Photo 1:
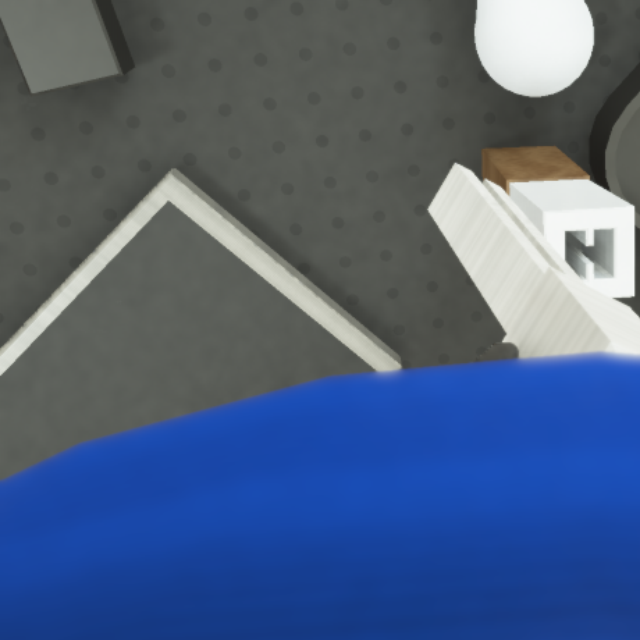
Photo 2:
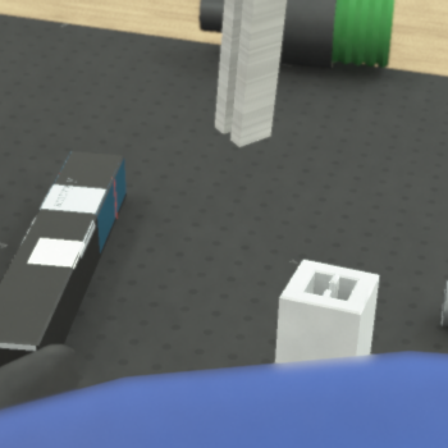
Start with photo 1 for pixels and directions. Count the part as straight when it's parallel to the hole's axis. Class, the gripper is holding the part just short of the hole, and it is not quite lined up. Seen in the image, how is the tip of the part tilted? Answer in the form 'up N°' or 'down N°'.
up 10°
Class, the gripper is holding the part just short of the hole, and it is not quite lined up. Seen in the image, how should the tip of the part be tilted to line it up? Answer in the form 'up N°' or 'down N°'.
down 10°
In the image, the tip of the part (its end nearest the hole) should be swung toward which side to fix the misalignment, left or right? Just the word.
right
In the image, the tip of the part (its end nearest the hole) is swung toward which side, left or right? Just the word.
left
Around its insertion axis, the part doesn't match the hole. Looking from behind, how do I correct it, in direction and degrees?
Counter-clockwise by 32°
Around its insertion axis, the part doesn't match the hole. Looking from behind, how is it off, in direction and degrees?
Clockwise by 32°
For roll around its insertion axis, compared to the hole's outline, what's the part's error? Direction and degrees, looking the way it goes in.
Clockwise 32°
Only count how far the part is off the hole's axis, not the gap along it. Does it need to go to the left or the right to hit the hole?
right
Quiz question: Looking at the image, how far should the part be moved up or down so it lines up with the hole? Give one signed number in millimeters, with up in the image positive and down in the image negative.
-15.4 mm
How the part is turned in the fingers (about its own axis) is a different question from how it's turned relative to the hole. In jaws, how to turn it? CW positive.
-35°
